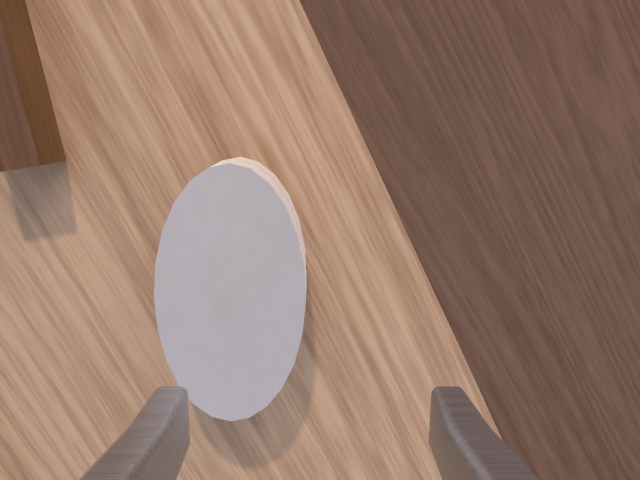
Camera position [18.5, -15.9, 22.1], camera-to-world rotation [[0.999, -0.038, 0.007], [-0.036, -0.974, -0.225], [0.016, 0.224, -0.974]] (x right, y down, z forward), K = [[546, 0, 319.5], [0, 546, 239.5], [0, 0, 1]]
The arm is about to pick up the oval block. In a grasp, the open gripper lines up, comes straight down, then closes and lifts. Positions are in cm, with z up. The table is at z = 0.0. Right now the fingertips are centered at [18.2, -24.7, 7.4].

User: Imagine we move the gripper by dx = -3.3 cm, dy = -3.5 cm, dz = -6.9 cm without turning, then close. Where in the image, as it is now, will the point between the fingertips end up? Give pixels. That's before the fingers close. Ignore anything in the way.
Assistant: [238, 408]

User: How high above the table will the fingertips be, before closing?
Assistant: 0.5 cm

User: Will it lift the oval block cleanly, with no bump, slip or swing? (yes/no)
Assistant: no

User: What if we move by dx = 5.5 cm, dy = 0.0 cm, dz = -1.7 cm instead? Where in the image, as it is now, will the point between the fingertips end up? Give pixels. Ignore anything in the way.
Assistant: [478, 383]

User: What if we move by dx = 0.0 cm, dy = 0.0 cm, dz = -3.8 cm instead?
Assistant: [310, 361]

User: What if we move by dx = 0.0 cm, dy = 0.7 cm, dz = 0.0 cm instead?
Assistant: [309, 397]

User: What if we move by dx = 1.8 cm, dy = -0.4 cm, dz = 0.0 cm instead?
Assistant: [370, 427]

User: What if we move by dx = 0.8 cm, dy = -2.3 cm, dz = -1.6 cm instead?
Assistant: [337, 454]

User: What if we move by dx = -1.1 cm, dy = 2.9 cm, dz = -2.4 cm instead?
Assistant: [273, 300]

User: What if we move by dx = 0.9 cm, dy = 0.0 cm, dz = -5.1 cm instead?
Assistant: [332, 345]
